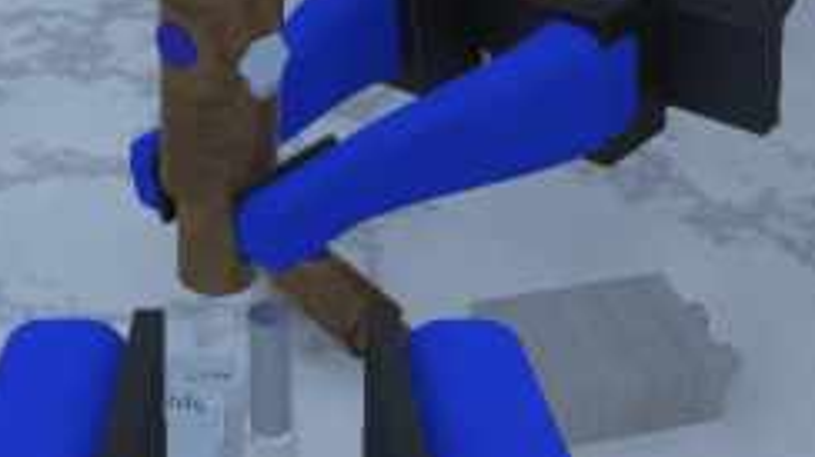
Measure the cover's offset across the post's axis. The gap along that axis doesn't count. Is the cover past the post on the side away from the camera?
Yes
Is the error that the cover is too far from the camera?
Yes
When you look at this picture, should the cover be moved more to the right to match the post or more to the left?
right
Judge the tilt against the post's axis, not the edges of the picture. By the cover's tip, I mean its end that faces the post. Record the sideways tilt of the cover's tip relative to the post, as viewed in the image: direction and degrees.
Left, 2.4°
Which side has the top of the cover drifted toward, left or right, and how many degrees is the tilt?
Right, 2.4°
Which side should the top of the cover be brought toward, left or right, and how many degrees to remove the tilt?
Left, 2.4°
